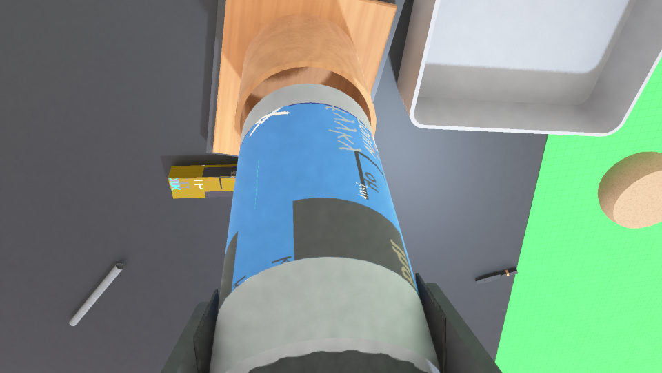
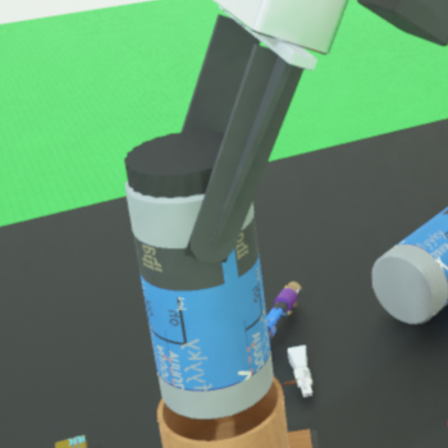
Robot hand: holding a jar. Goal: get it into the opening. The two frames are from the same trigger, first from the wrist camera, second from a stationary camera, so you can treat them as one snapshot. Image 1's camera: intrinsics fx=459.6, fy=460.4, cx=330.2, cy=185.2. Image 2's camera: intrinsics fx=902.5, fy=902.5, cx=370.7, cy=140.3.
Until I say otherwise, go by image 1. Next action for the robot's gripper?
It's lined up and straight, so push it straight in.
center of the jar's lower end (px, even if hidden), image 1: x=307, y=141
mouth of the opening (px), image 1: x=306, y=128
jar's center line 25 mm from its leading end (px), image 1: x=309, y=172
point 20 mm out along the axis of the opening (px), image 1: x=307, y=150
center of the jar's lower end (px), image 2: x=218, y=384
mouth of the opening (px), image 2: x=220, y=401
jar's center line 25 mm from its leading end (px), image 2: x=212, y=347
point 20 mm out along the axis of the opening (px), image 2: x=216, y=372
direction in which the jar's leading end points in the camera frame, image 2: [0.06, 0.93, 0.37]
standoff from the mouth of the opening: 11.8 mm
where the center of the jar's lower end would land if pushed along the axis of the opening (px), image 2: x=220, y=401
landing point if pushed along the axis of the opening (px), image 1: x=306, y=128
